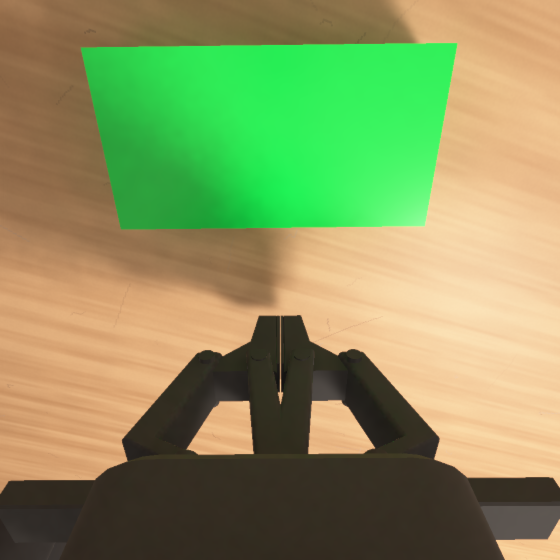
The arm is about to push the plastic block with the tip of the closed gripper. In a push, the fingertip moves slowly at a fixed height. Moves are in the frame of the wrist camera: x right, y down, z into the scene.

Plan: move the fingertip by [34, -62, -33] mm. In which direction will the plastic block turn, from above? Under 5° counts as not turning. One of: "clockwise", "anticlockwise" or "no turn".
anticlockwise
